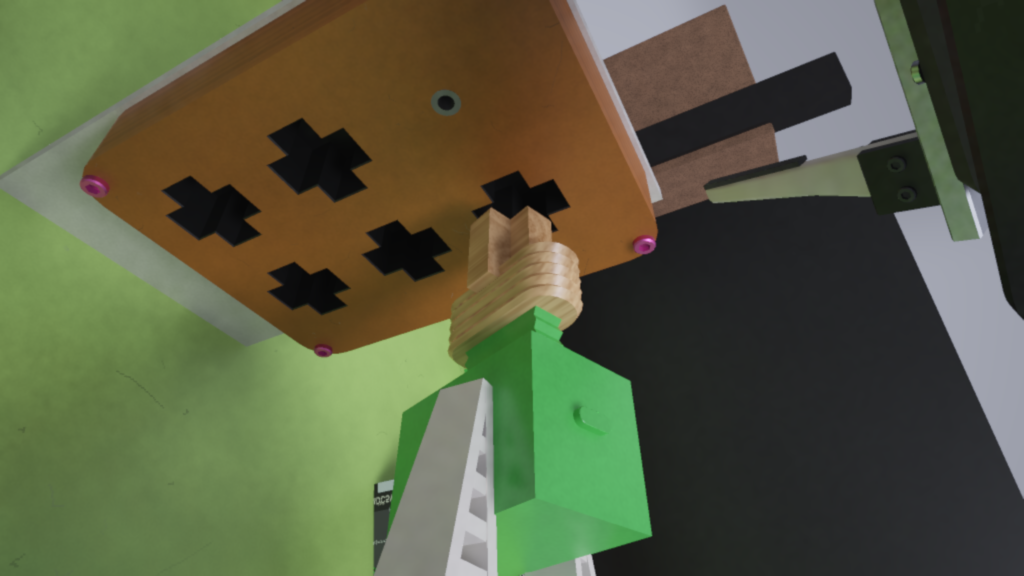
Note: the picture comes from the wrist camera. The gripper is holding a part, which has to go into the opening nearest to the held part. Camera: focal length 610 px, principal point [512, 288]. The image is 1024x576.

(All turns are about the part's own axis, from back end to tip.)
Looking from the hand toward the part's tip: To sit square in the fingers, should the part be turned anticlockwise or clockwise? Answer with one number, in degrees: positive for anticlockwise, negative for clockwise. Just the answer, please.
-21

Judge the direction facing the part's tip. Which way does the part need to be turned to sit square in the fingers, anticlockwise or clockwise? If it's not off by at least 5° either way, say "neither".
anticlockwise

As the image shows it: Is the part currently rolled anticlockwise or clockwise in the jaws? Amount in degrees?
21° anticlockwise

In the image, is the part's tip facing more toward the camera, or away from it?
away
